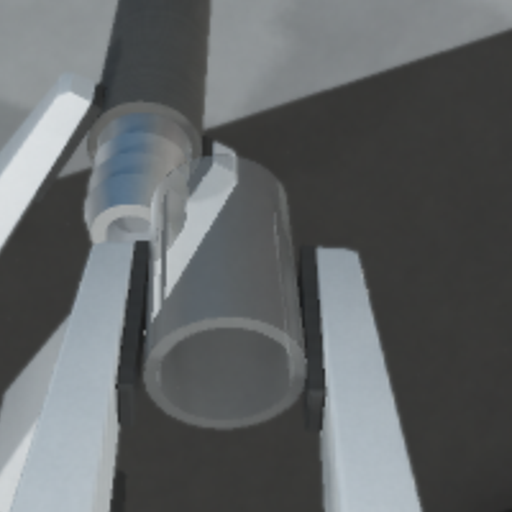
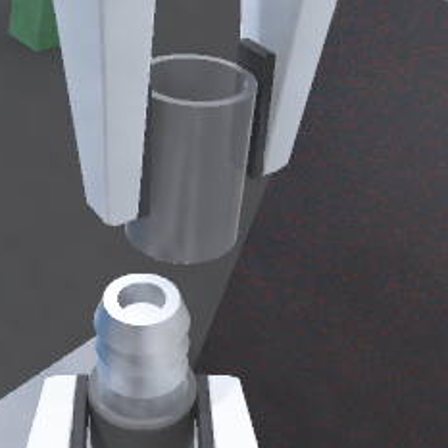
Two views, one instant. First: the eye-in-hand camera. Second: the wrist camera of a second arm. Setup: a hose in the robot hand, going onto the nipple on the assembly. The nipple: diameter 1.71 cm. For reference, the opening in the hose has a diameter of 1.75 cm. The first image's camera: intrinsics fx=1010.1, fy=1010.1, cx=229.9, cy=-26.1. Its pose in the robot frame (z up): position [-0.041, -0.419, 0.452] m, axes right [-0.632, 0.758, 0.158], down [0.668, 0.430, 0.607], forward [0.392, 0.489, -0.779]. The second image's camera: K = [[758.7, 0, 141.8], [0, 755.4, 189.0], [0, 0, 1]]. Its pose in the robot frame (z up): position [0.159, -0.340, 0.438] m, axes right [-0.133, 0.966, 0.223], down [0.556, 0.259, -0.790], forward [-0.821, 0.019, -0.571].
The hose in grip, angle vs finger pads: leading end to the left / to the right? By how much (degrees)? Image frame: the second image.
Left, 3 deg
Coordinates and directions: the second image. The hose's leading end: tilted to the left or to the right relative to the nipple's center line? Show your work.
Leading end at [180, 230]
30 mm back along its center line: [193, 84]
If it were straight, that would be at [185, 85]
The difference has a component of 8.5 px to the right
At about 6.03 px/mm, that's 8.5 / 6.03 = 1.4 mm
Its back end leans asin(1.4 / 30) = 3° that way, so its leading end points to the left
Answer: Left
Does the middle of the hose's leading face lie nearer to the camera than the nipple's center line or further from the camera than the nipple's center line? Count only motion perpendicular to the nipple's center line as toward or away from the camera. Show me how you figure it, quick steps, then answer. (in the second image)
The second image: leading end at [180, 230], nipple at [141, 298]
The first image: leading end at [219, 207], nipple at [132, 235]
Let g be the gap along the axis, d the offset away from the second image's camera, and s the offset to the right in the second image
s ≈ 6.8 mm
In the second image it looks 12.6 mm out along the axis: 0.74 g + 0.67 d - 0.02 s = 12.6
In the first image it looks -5.8 mm out along the axis: 0.7 g - 0.65 d + 0.3 s = -5.8
Solving: g = 3.2 mm, d = 15.5 mm
Answer: Further
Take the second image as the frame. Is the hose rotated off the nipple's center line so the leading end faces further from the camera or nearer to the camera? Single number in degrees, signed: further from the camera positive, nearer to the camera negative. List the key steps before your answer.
If it were straight, the hose would be seen about 53° from end-on
It's seen about 55° from end-on
Its back end leans 55 - 53 = 2° further from the camera, so its leading end points nearer to the camera
Answer: -2
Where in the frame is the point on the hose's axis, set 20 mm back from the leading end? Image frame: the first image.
[223, 308]
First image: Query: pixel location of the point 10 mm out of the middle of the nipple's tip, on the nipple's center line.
[125, 282]
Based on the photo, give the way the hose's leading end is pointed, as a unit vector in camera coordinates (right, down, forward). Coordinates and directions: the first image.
[-0.04, -0.49, 0.87]
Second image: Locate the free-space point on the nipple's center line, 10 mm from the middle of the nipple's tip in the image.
[141, 253]
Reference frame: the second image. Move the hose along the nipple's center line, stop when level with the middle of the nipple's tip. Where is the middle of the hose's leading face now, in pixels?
[180, 243]
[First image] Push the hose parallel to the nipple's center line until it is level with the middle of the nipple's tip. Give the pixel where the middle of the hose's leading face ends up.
[219, 193]
